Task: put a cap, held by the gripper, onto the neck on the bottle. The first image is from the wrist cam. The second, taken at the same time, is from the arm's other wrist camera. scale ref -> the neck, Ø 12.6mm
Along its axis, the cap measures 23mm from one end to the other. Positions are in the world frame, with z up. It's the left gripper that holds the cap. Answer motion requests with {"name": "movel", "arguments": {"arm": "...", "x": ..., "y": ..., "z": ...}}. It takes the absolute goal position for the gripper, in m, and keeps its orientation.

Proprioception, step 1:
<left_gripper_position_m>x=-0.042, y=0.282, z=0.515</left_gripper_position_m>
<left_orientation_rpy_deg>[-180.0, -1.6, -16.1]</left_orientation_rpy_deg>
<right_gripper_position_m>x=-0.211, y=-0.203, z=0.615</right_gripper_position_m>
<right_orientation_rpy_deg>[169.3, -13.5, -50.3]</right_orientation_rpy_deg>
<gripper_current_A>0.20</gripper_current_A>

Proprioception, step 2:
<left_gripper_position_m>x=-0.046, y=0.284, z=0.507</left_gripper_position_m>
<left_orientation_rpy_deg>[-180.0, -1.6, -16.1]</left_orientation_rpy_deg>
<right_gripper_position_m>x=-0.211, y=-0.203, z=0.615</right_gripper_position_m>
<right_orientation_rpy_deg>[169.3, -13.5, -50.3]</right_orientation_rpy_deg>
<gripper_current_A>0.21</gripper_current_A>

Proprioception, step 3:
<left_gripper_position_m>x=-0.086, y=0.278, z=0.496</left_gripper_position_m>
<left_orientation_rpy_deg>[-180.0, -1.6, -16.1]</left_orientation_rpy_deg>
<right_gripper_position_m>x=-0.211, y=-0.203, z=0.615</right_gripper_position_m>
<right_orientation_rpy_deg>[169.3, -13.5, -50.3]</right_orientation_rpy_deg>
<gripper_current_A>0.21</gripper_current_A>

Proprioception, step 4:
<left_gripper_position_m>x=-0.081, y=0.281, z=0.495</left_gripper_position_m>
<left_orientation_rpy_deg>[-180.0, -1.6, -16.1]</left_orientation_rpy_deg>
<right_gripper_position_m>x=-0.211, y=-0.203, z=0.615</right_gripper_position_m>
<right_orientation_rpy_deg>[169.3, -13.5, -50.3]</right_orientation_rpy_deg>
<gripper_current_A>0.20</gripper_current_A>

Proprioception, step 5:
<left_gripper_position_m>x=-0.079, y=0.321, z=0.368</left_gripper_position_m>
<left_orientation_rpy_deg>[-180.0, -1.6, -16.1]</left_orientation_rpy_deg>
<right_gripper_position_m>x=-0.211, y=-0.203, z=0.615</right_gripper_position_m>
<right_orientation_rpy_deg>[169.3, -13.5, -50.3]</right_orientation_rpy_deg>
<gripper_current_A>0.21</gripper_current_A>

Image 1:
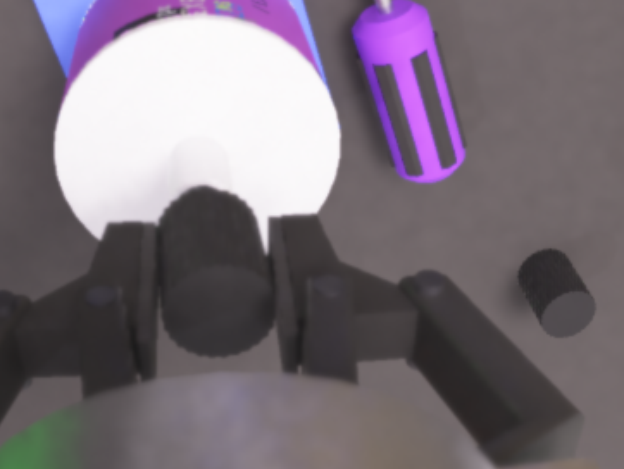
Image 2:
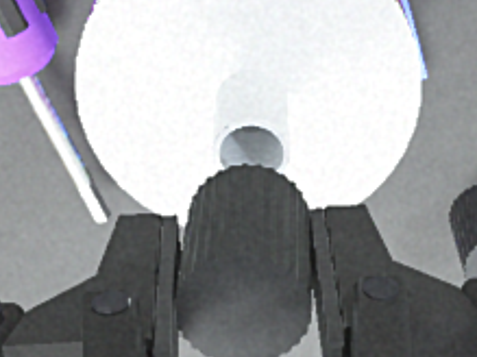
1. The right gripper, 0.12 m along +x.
{"name": "movel", "arguments": {"arm": "right", "x": -0.091, "y": -0.203, "z": 0.615}}
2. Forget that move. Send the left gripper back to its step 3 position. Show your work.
Now at x=-0.079, y=0.321, z=0.368
Move by x=-0.007, y=-0.043, z=0.128
x: -0.079 - 0.007 = -0.086
y: 0.321 - 0.043 = 0.278
z: 0.368 + 0.128 = 0.496
Answer: {"name": "movel", "arguments": {"arm": "left", "x": -0.086, "y": 0.278, "z": 0.496}}
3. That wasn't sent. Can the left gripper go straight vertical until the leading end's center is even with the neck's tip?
{"name": "movel", "arguments": {"arm": "left", "x": -0.079, "y": 0.321, "z": 0.355}}
